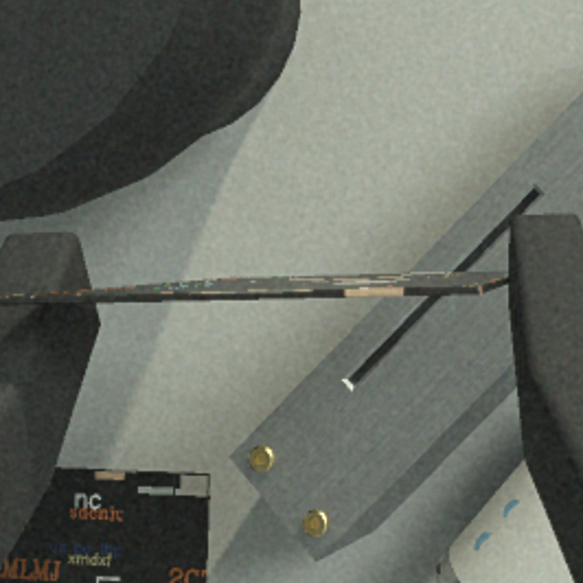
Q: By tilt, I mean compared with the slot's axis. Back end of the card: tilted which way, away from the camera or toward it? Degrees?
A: Toward the camera, 8°
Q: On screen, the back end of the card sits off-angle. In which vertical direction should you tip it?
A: Up
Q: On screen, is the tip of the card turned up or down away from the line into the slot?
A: up
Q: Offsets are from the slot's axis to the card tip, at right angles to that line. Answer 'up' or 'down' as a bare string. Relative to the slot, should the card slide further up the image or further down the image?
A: down
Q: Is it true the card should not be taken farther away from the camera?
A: Yes
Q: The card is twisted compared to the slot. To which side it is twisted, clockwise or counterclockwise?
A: Clockwise
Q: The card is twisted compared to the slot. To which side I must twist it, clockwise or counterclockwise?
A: Counterclockwise
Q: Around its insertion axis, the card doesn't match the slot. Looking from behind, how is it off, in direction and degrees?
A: Clockwise by 43°
